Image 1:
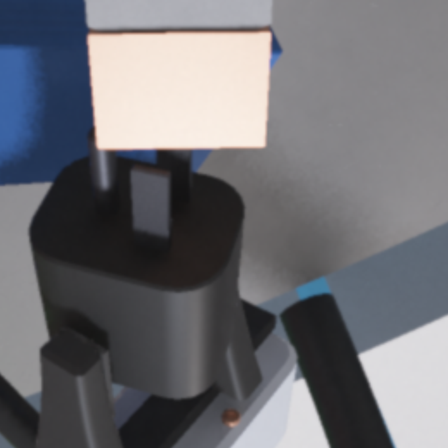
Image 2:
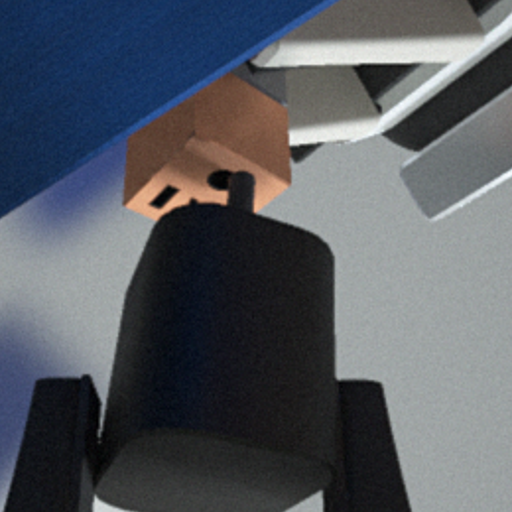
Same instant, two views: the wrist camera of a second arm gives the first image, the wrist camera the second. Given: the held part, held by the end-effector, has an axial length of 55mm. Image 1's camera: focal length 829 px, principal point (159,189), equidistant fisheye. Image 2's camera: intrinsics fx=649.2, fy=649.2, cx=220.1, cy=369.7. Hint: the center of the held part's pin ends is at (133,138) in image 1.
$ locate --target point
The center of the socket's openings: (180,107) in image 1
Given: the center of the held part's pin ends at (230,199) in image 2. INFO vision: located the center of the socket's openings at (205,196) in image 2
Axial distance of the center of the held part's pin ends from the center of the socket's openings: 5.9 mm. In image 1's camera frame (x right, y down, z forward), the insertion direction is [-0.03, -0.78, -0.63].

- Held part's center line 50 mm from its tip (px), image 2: (207,453)
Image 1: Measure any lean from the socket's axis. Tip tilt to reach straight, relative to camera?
6° away from the camera.
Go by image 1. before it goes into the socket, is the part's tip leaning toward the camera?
yes
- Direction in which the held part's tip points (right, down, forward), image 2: [0.07, -0.88, 0.48]
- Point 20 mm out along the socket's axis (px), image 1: (181,201)
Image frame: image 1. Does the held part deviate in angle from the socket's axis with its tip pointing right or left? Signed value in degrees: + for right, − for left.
+1
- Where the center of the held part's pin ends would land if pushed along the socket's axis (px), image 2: (230,174)
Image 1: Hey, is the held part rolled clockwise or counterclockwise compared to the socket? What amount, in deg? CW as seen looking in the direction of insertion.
Counterclockwise, 17°
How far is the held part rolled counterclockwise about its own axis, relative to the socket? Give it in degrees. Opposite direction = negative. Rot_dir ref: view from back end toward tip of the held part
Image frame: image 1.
+17
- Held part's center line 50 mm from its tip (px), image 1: (142,316)
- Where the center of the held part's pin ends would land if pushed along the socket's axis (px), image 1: (131,109)
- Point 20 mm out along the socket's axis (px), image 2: (204,283)
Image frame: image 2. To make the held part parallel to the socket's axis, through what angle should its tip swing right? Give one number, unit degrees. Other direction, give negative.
-4
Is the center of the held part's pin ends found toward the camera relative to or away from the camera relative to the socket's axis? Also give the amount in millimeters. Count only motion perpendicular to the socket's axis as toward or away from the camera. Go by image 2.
Toward, 6.3 mm
